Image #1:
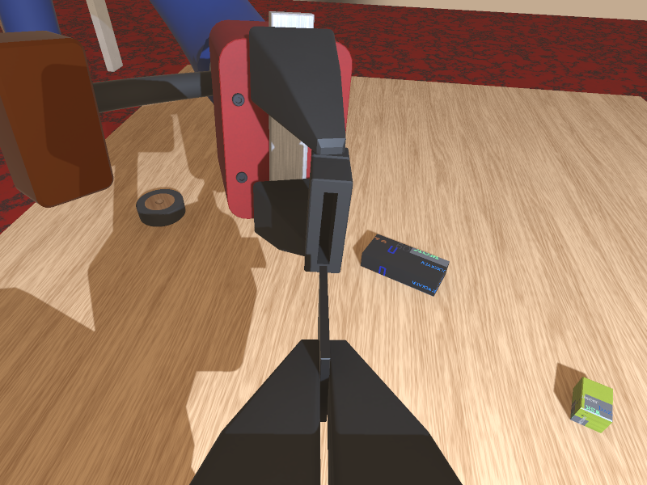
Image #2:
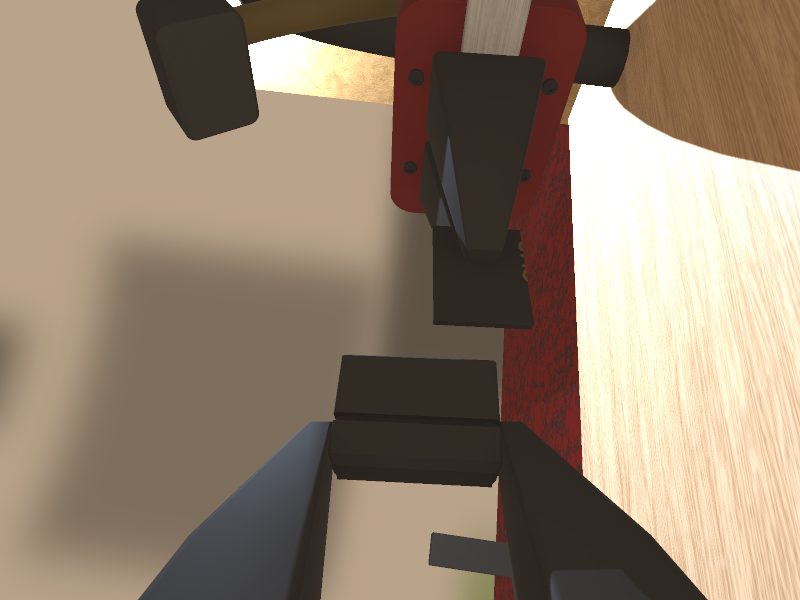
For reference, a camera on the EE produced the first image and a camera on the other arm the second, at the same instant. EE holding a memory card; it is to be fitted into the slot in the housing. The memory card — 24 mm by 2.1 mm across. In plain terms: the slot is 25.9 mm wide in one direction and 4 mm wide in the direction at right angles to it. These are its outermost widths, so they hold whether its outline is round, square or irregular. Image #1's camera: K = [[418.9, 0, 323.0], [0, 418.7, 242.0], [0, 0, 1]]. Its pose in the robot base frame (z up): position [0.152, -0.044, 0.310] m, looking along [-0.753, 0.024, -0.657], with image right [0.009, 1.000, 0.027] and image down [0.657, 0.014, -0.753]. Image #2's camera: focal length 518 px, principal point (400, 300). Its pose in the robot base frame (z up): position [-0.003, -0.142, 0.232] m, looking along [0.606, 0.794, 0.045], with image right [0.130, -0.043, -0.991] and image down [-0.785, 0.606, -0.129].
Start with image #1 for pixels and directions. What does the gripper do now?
Turn the memory card 3° clockwise, as seen from its tail end. Move the memory card 0.18 cm to the right and 1.49 cm toward the viewer. Then push it straight in.

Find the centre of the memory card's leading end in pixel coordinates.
(322, 297)

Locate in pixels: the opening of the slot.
(326, 230)

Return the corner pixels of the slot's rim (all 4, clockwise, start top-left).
(323, 192), (338, 193), (329, 264), (316, 263)

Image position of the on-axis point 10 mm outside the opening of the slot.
(327, 251)

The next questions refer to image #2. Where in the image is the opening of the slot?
(418, 369)

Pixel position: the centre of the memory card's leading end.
(483, 325)

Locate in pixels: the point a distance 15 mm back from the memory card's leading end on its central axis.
(479, 277)

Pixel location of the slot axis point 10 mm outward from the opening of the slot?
(419, 333)

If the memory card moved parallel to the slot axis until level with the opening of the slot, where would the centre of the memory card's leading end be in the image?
(485, 372)

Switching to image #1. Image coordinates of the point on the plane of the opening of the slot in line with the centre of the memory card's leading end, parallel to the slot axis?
(321, 269)
